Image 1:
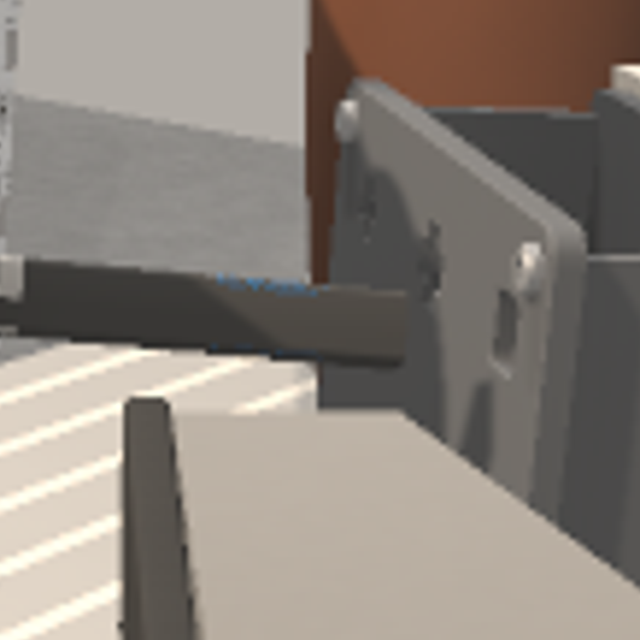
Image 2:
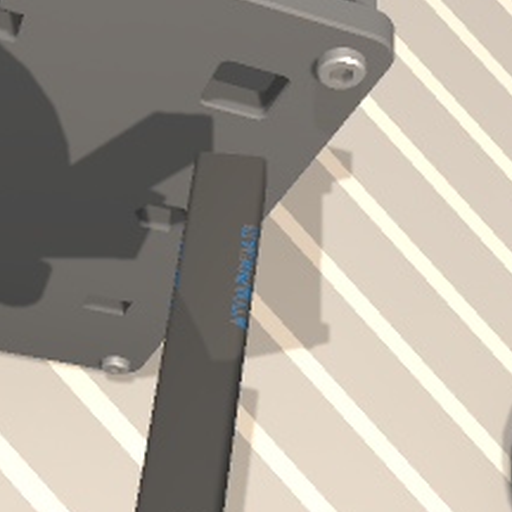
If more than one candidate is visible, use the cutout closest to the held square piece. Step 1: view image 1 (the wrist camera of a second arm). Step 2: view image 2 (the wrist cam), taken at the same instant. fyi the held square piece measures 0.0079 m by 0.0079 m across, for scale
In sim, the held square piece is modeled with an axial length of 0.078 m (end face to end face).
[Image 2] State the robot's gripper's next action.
Swing the held square piece's rear end 4 deg to the right and 4 deg further from the camera, pivoting on its tip. Roll it 22 deg clockwise, as seen from its rear end. Shift the held square piece 0.9 mm to the right. Then guide it straight in.
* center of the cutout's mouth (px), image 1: (504, 332)
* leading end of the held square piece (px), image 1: (400, 331)
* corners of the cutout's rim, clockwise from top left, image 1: (497, 286), (518, 305), (510, 379), (489, 359)
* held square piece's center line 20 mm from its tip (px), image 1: (222, 315)
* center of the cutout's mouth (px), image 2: (244, 91)
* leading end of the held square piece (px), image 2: (231, 175)
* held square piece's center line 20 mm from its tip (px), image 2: (208, 328)
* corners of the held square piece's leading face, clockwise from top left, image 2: (195, 150), (266, 157), (265, 199), (198, 193)
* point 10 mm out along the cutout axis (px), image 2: (240, 163)
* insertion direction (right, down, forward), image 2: [0.05, -0.92, 0.38]
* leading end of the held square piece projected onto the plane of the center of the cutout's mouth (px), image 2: (236, 91)
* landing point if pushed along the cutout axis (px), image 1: (501, 334)
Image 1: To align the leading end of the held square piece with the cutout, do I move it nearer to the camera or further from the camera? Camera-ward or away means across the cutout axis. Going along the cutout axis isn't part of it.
nearer
